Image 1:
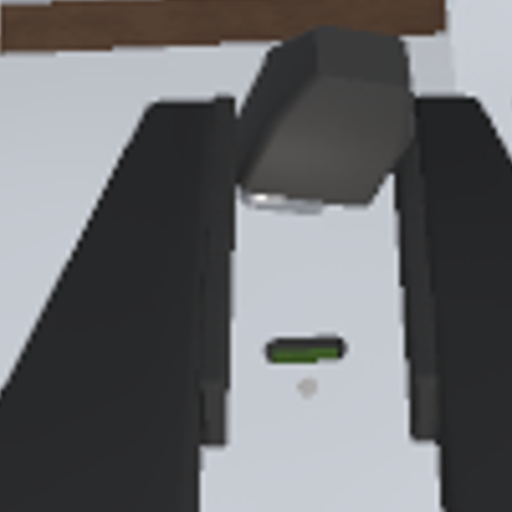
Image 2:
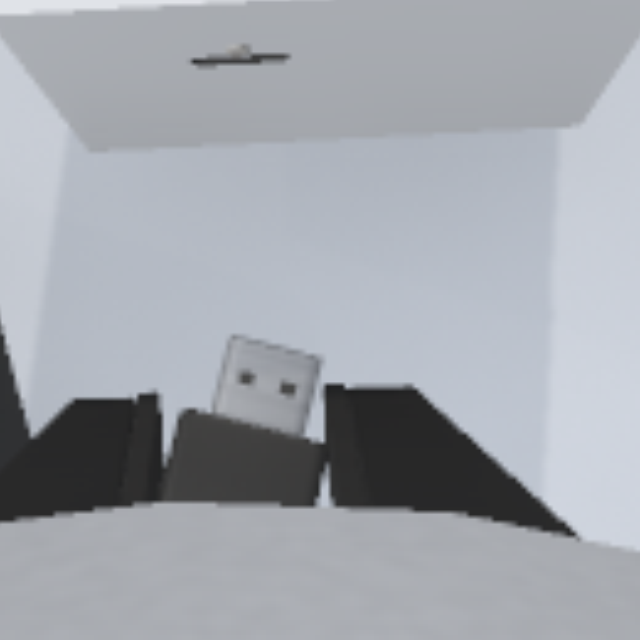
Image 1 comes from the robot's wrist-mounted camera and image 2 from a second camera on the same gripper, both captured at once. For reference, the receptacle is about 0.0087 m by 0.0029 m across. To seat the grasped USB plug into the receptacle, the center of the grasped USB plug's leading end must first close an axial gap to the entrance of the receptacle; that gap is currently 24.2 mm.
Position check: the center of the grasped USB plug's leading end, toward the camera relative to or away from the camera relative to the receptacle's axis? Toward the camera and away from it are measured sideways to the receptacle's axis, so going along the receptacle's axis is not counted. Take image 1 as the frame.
Away
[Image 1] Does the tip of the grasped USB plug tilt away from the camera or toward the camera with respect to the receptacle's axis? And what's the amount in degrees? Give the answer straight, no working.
Toward, 2 degrees
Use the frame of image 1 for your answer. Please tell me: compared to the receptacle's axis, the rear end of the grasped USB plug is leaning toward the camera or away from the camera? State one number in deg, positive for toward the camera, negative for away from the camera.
-2
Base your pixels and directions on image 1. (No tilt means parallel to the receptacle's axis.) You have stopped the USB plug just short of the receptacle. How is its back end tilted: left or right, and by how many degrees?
Right, 17°
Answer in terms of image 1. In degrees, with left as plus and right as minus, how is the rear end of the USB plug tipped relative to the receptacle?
-17°
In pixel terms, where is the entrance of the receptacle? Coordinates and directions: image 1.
[305, 349]
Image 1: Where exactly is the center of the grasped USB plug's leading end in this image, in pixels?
[280, 201]
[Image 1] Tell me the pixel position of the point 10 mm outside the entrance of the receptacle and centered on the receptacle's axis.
[304, 310]
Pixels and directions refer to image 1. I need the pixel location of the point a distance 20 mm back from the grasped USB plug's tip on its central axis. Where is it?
[344, 87]
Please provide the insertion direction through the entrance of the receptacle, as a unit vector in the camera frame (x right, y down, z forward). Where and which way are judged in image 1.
[-0.01, 0.48, 0.87]
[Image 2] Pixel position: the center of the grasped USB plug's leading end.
[276, 346]
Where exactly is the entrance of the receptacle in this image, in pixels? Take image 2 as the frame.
[240, 59]
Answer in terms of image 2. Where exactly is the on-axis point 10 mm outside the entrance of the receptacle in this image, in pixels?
[245, 174]
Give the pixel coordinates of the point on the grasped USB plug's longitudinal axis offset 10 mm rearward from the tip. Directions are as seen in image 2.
[247, 460]
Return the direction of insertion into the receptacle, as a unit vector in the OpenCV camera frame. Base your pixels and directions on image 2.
[-0.04, -0.98, 0.18]
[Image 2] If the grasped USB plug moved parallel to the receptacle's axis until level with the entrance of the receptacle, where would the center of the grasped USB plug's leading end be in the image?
[264, 71]
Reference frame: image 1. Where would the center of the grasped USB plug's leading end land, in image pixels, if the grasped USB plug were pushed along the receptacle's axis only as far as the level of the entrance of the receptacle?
[286, 309]
